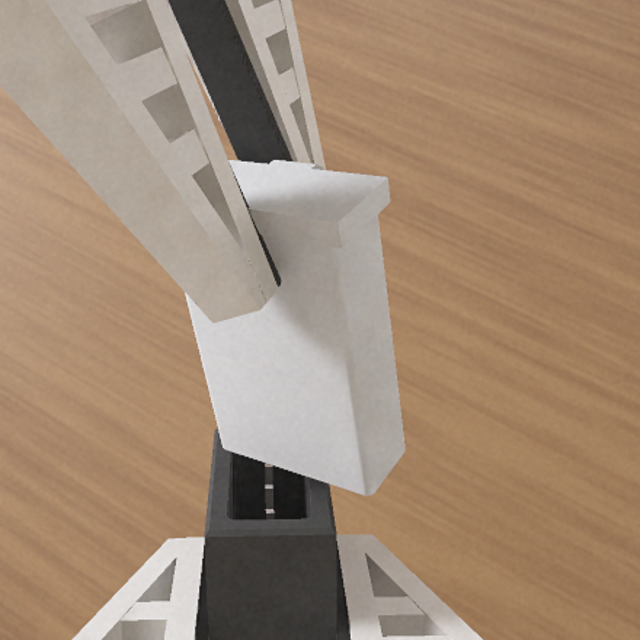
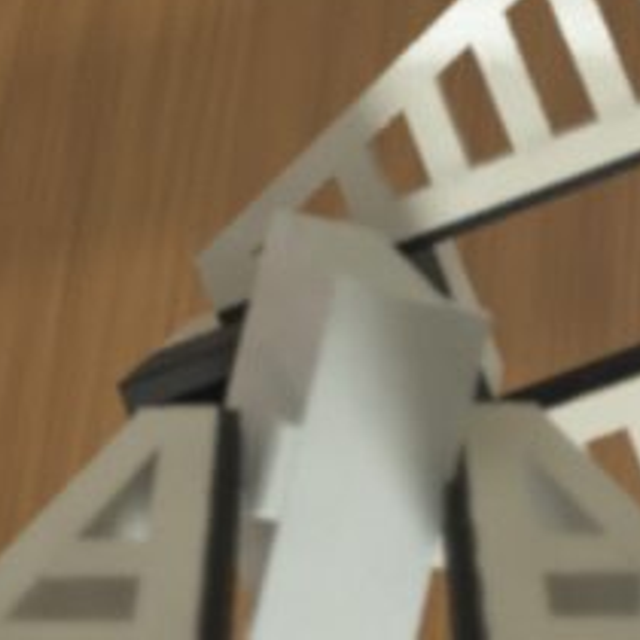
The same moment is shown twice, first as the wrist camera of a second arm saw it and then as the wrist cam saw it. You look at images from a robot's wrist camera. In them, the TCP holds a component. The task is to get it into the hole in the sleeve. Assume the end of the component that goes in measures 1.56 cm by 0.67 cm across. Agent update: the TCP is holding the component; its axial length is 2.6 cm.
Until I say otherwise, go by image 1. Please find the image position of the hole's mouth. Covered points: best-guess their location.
x=268, y=472
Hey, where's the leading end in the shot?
x=311, y=450
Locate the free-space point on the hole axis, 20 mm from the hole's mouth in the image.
x=263, y=262
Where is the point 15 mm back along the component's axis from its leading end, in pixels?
x=285, y=307
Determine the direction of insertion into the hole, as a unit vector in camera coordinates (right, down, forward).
[0.03, 0.95, 0.30]
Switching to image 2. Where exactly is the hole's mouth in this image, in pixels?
x=299, y=414
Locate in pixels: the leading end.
x=297, y=351
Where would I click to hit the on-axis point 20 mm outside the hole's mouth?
x=245, y=501
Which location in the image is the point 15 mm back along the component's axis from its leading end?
x=334, y=421
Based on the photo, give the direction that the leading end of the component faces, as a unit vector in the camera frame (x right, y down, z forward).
[-0.12, -0.01, 0.99]
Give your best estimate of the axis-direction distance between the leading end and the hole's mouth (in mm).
3.1
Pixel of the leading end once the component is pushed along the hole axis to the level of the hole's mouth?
x=304, y=341
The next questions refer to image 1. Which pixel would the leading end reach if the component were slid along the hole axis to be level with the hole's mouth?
x=312, y=481
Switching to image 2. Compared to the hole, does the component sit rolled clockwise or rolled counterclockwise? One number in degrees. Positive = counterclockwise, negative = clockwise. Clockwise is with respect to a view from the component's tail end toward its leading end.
54
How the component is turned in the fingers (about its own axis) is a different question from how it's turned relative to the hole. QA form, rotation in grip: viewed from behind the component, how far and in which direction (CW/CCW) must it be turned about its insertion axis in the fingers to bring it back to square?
15° CCW
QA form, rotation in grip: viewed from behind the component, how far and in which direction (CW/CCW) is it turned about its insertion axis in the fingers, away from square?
15° CW
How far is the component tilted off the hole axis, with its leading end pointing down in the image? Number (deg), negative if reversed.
-3
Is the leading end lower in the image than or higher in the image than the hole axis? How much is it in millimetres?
4.3 mm higher
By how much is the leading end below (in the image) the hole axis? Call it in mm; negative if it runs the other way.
-4.3
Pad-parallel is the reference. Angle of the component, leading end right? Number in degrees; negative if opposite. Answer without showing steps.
-8
